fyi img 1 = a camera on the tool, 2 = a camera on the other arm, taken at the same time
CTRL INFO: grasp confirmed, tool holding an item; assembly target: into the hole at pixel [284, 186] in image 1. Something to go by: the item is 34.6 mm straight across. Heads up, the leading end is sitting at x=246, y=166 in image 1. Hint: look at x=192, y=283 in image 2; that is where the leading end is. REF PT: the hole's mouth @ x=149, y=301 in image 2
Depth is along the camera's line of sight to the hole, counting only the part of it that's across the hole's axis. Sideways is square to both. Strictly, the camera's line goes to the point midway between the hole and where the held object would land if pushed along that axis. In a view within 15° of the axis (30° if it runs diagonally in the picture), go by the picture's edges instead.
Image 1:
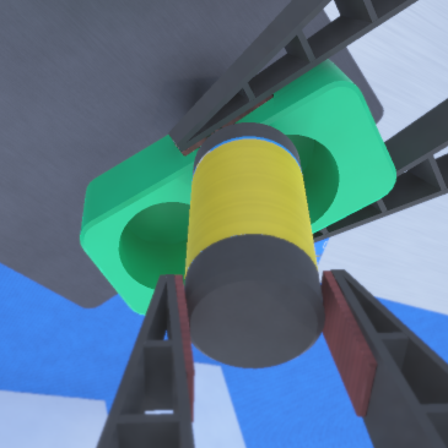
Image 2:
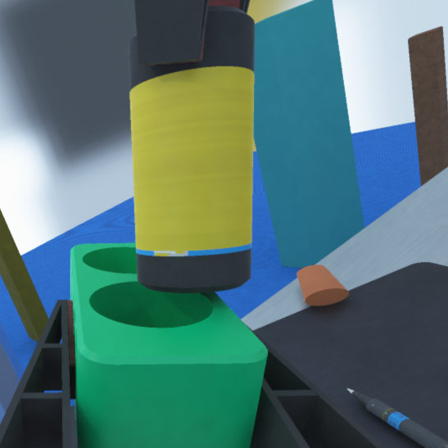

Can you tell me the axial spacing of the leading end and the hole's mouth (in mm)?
3.0

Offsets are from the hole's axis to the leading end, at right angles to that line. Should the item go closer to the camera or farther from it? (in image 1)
Farther

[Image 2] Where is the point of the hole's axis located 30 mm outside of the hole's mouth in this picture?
x=156, y=203

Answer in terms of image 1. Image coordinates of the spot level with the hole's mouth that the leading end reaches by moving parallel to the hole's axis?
x=244, y=163

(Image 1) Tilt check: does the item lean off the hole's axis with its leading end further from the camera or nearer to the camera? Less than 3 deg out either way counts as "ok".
nearer

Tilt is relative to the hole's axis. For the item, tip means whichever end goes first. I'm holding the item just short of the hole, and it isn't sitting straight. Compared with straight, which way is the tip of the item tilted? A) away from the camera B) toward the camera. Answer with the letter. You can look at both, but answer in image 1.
B

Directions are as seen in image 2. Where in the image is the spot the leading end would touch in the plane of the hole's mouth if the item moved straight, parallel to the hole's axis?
x=191, y=292

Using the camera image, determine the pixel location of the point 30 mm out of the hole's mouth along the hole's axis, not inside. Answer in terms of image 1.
x=304, y=228

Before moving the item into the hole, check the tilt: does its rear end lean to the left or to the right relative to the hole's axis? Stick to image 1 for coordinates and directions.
left

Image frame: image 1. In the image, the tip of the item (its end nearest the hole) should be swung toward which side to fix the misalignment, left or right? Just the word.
left

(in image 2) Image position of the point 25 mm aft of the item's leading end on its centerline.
x=190, y=204

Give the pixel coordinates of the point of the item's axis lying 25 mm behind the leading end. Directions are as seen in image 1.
x=247, y=210

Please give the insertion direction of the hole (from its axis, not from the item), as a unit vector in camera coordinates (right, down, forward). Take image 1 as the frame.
[-0.03, -0.53, 0.84]
